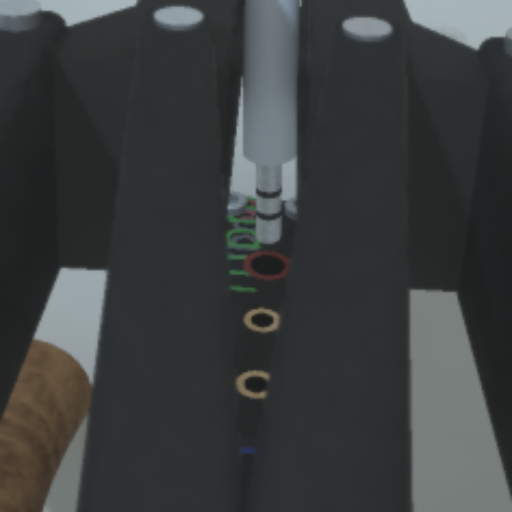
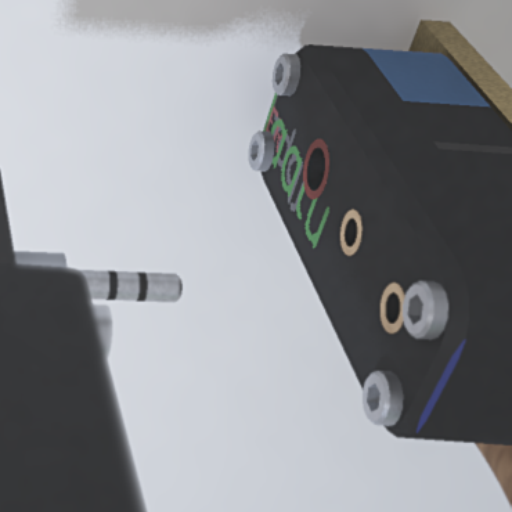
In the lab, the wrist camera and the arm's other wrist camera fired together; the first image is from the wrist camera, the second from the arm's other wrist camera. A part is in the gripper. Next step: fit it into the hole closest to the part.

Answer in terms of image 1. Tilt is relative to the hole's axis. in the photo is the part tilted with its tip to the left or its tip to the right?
right
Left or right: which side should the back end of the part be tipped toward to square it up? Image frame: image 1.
Right
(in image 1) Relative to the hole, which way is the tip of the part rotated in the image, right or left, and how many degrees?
Right, 2 degrees
